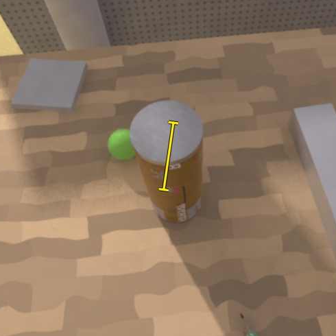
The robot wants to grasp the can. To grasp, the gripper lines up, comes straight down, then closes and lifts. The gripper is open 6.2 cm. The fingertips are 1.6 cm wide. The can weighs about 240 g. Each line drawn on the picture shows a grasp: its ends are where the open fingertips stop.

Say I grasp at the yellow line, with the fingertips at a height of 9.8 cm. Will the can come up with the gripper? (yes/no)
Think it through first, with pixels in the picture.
Open fingertips: (163, 189) and (173, 122)
Way in: clear.
The fingers overlap it by 3.6 cm from their tips.
Width at the pads: 5.2 cm
Once gripped, the pads press on it head-on.
Weight: about 240 g
Center of mass: (172, 170), 0.1 cm horizontally from the middle of where it's gripped
The pads can hold that.
Answer: yes
